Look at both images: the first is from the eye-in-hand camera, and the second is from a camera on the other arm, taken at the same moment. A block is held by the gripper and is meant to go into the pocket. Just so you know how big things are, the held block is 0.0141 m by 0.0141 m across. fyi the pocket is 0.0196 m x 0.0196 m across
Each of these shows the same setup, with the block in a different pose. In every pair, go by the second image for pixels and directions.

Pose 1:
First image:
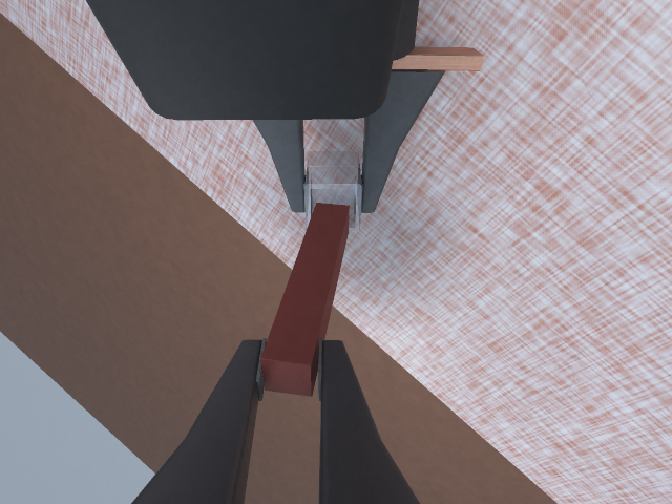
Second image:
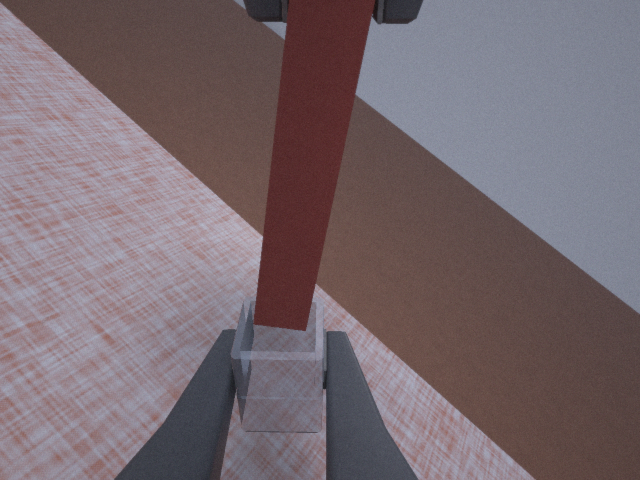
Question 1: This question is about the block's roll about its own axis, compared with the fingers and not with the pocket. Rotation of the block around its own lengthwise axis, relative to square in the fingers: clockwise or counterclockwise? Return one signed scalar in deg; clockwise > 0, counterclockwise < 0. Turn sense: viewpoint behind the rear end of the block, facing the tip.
0.0

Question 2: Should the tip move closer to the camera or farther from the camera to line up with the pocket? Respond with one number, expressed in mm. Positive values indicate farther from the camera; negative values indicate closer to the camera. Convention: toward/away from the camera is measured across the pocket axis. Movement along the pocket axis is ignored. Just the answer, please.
-2.2

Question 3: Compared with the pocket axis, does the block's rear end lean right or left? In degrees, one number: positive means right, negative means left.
8.6

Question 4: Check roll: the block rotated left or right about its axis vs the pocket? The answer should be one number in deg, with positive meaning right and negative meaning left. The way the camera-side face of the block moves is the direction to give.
0.0

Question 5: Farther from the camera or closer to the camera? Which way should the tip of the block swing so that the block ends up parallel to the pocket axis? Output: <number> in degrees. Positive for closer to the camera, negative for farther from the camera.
1.5
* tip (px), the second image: (281, 309)
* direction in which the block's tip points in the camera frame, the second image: [-0.16, 0.82, 0.55]
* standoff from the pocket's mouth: 3.5 mm

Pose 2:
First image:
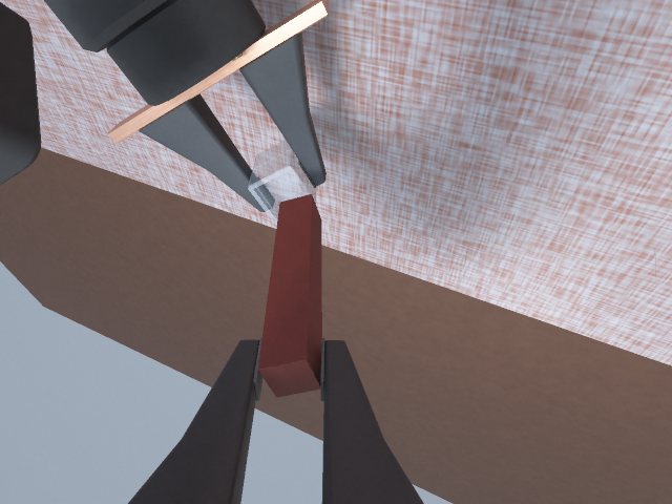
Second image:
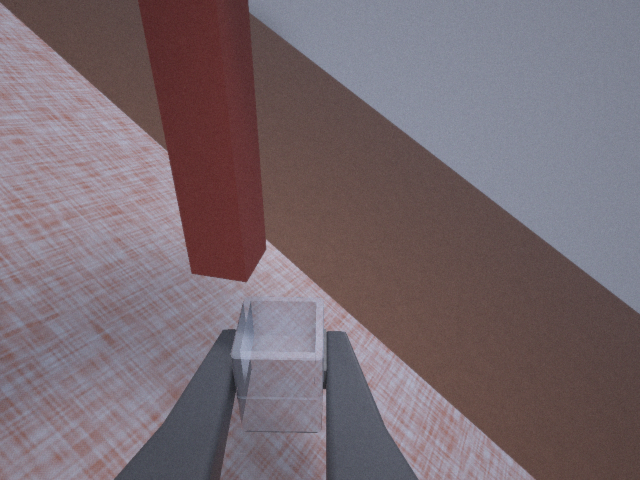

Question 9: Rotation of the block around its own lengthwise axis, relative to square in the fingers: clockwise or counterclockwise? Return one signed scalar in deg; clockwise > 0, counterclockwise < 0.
-16.8

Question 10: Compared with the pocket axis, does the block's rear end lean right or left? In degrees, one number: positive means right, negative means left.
-0.2

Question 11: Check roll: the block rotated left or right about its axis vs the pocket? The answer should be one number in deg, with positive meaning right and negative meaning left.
-12.5

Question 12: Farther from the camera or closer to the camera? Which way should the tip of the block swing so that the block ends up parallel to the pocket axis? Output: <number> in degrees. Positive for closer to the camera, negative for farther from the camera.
-0.5
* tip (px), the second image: (230, 261)
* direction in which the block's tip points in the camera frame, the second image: [-0.01, 0.84, 0.55]
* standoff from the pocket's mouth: 21.9 mm

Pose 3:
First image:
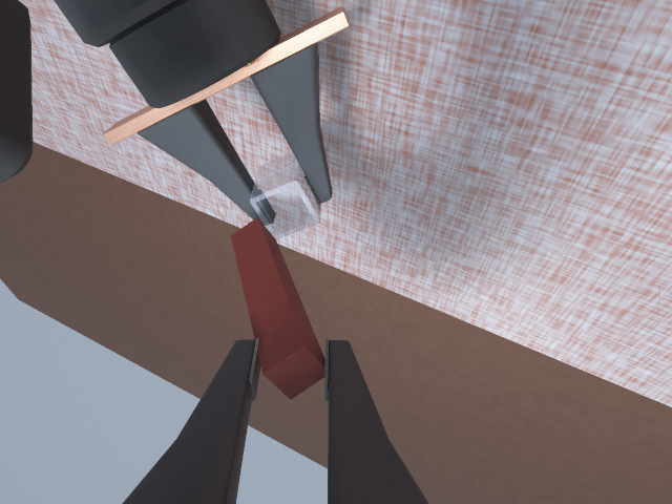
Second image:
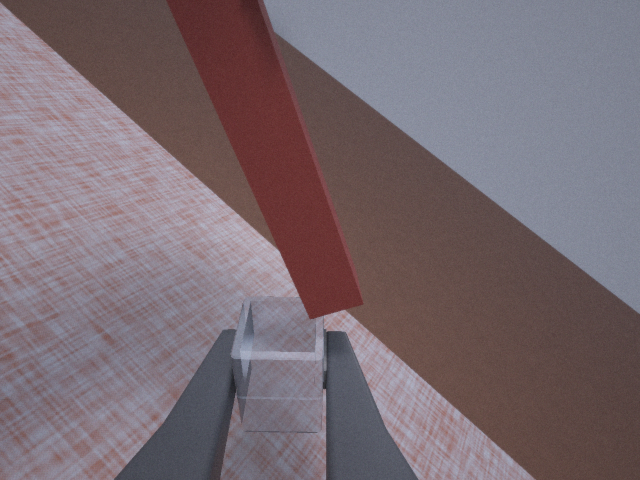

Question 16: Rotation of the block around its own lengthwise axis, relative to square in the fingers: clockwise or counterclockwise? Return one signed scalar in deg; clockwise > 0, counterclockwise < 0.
-31.0

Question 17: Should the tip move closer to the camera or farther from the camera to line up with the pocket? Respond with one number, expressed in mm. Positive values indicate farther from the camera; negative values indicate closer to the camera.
0.6

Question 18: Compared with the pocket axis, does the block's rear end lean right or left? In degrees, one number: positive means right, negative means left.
-18.4

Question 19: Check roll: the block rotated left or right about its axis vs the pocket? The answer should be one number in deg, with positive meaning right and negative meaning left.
4.4

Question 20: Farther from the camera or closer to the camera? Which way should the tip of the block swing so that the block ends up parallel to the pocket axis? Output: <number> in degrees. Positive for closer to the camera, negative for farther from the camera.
-1.1
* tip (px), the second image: (334, 294)
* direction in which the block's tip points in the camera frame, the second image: [0.30, 0.80, 0.52]
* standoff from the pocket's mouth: 11.4 mm

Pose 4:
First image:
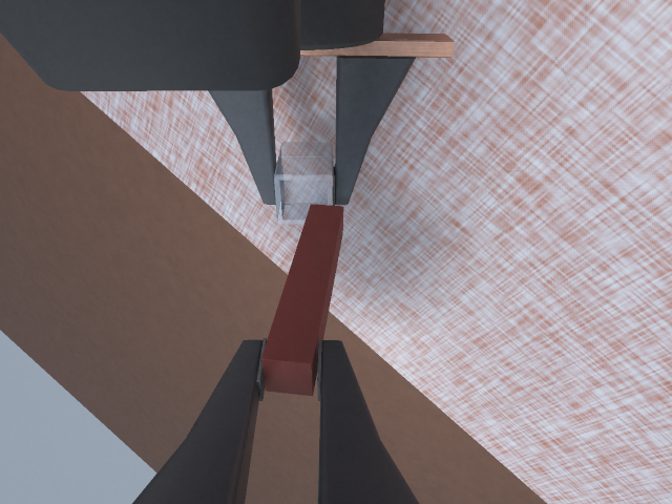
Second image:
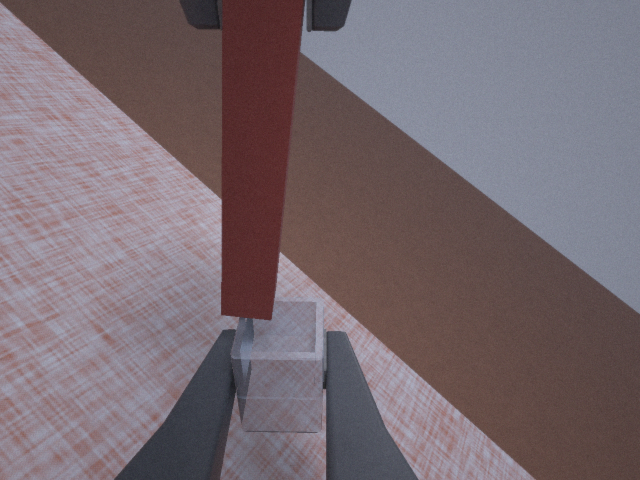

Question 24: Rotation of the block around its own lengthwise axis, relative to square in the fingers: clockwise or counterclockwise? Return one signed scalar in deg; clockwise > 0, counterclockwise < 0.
0.1

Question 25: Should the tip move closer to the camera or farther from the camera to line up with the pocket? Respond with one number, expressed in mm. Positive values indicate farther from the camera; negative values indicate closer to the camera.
-9.9

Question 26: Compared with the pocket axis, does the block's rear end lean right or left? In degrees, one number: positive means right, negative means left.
6.6

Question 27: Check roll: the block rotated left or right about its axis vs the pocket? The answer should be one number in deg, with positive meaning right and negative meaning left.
0.0

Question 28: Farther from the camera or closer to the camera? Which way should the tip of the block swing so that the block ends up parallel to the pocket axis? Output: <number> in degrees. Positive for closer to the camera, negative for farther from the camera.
2.6
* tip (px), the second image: (250, 301)
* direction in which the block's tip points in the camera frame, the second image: [-0.13, 0.81, 0.57]
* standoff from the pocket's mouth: 1.2 mm

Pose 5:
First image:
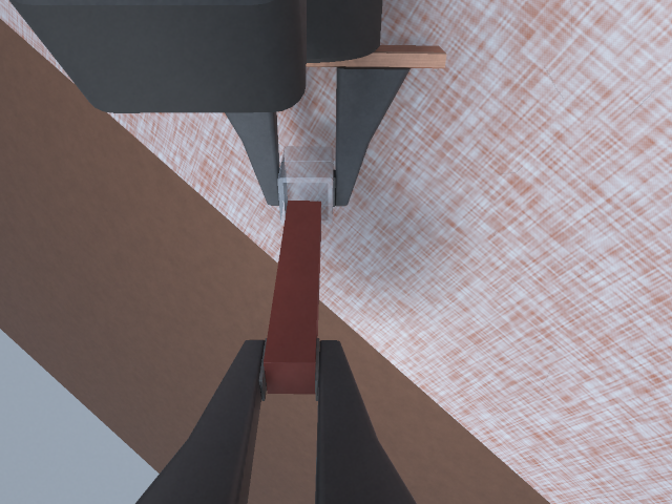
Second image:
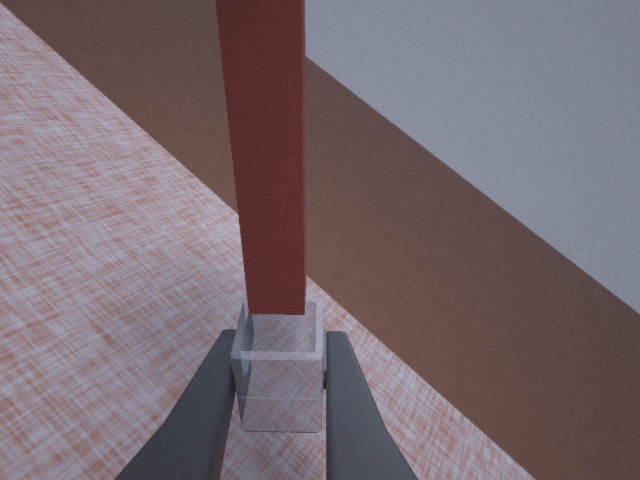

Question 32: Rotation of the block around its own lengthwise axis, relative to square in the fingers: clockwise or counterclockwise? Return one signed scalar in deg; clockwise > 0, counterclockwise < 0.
0.0

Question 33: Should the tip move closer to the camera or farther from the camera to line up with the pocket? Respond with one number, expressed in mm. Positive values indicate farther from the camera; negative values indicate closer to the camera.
0.0

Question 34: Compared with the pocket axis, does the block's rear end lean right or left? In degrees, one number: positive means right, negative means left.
0.0

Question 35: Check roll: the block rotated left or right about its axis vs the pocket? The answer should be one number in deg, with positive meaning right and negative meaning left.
0.0

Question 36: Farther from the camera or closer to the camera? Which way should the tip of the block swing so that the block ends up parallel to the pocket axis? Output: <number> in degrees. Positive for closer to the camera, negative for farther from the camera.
0.0
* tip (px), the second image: (279, 296)
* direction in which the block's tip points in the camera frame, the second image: [-0.01, 0.83, 0.55]
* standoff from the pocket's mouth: 10.4 mm
